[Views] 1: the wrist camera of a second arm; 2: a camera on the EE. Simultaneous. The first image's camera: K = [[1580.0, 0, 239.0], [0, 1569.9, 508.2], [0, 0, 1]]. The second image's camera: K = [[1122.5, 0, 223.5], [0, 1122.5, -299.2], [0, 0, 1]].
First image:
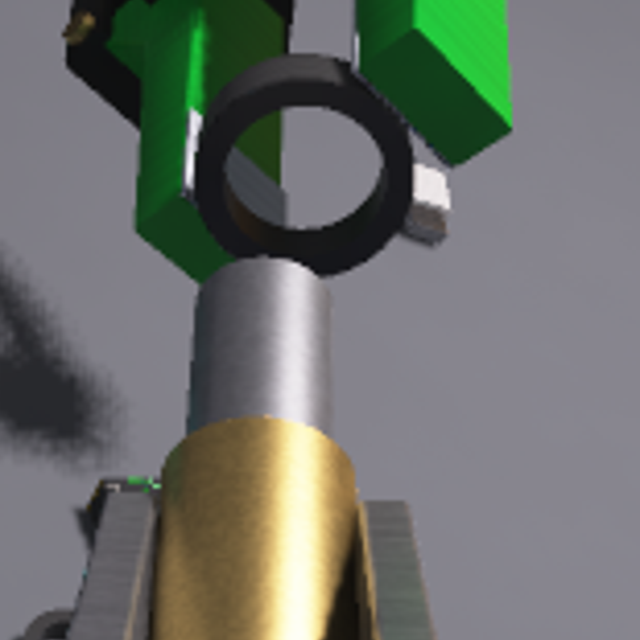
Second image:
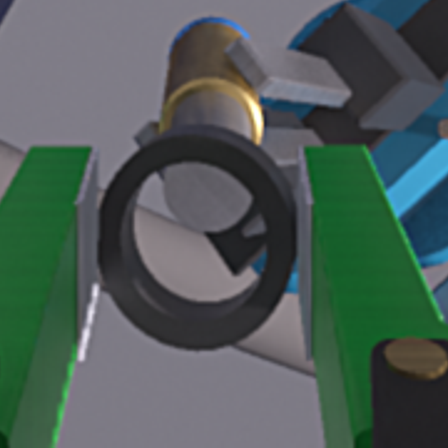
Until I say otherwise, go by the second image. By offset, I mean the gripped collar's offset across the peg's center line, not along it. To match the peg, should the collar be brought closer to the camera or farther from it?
Farther
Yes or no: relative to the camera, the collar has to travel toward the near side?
No
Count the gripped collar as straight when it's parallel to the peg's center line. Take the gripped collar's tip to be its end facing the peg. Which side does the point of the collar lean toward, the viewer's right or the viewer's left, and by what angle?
The viewer's right, 10°
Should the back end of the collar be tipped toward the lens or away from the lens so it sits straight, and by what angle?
Away from the lens, 9°
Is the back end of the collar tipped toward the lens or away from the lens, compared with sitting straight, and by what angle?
Toward the lens, 9°
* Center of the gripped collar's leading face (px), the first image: (304, 183)
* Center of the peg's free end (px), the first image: (264, 309)
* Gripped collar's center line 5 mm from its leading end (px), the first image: (303, 163)
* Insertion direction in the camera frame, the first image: [-0.03, 0.77, -0.63]
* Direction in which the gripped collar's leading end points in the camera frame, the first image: [-0.02, 0.60, -0.80]
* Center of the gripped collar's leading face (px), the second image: (203, 225)
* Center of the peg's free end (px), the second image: (208, 186)
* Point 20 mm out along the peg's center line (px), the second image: (205, 256)
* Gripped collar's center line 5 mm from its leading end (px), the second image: (195, 237)
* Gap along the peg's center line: 24 mm
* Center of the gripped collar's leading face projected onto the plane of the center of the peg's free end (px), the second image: (206, 146)
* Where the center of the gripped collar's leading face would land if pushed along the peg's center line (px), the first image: (302, 343)
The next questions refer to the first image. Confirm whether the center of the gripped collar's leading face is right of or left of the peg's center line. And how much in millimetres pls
Right, 4 mm
